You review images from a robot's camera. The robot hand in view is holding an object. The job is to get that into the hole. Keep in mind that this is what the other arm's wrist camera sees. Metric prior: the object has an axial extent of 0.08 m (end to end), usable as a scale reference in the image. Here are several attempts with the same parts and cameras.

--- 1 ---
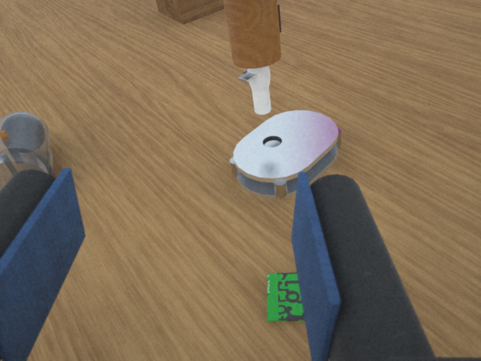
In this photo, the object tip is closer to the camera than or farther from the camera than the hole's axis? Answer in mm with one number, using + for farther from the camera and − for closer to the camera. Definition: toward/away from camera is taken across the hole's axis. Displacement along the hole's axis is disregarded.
1
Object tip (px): [262, 110]
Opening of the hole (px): [272, 141]
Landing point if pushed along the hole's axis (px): [266, 141]
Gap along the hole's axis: 16 mm

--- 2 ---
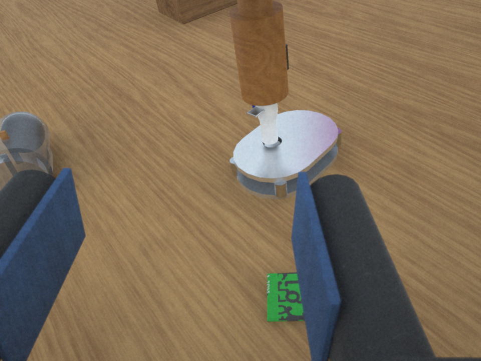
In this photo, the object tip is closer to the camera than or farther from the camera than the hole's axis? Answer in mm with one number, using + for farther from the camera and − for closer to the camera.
-1
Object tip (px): [270, 140]
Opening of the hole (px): [272, 141]
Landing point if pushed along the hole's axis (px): [270, 143]
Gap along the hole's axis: 2 mm

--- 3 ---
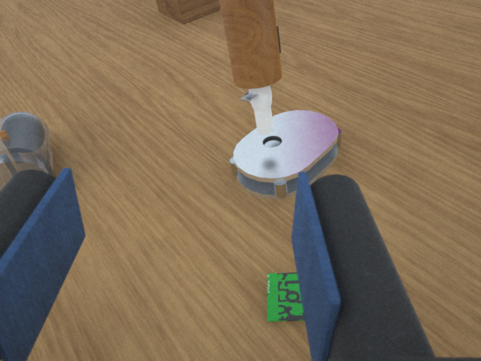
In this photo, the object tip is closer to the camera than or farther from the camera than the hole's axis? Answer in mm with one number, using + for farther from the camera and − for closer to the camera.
-4
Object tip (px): [265, 130]
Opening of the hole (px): [272, 141]
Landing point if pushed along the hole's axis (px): [267, 148]
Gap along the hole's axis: 9 mm

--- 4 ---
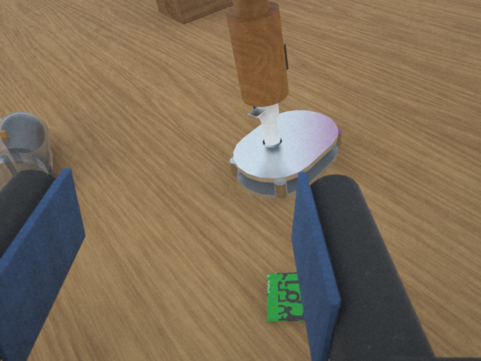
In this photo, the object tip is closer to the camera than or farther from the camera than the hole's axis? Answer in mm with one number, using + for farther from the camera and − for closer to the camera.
-2
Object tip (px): [272, 140]
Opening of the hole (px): [272, 141]
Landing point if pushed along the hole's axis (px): [272, 144]
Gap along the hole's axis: 2 mm

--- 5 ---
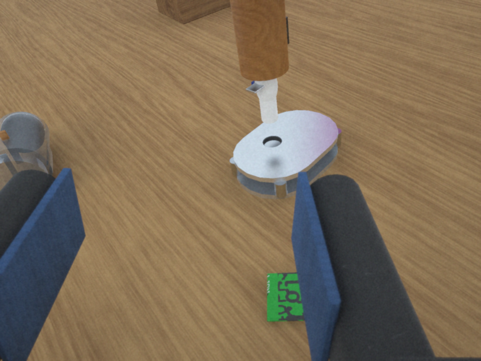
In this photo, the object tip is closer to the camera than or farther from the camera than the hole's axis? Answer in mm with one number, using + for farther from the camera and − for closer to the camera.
0
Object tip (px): [269, 119]
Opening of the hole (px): [272, 141]
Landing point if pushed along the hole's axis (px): [272, 141]
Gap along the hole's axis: 12 mm

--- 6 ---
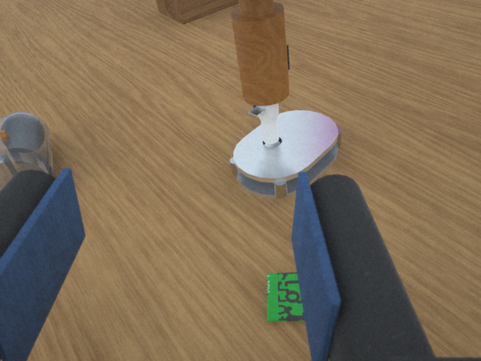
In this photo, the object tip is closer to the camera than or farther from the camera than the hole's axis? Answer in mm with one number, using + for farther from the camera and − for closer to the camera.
0
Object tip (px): [271, 139]
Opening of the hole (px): [272, 141]
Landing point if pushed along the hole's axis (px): [271, 141]
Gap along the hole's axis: 1 mm

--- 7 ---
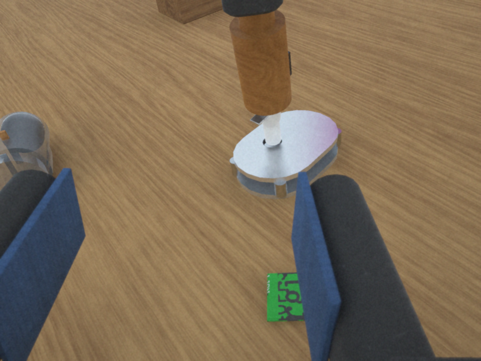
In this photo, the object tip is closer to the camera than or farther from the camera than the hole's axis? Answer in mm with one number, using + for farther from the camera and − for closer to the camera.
-1
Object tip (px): [273, 139]
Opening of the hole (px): [272, 141]
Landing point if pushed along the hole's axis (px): [273, 143]
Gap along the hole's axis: 2 mm

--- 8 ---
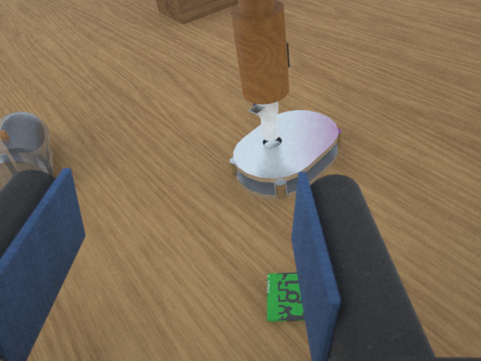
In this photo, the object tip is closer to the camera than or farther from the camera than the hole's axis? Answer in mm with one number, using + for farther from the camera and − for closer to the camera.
1
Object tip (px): [270, 136]
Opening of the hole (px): [272, 141]
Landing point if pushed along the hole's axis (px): [271, 139]
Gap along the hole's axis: 2 mm
